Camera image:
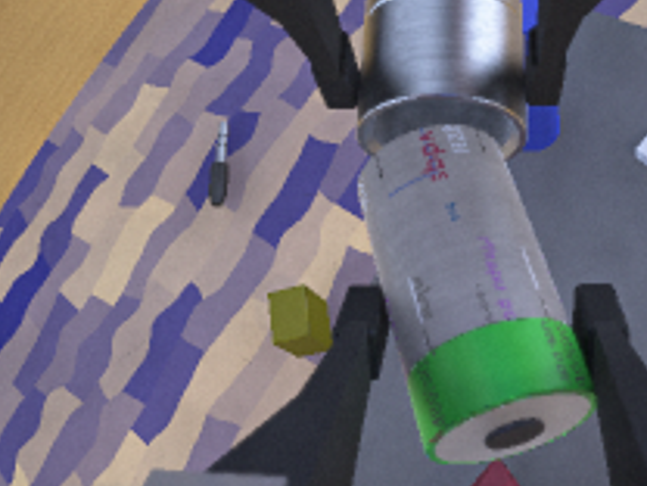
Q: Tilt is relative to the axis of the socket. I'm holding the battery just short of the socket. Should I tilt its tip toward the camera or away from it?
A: Toward the camera.

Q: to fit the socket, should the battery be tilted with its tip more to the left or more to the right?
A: right

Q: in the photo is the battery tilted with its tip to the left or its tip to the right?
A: left

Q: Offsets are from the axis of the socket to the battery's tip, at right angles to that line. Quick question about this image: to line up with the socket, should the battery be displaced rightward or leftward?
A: It should be displaced rightward.

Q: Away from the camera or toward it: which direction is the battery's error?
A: Toward the camera.

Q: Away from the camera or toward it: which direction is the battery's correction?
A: Away from the camera.
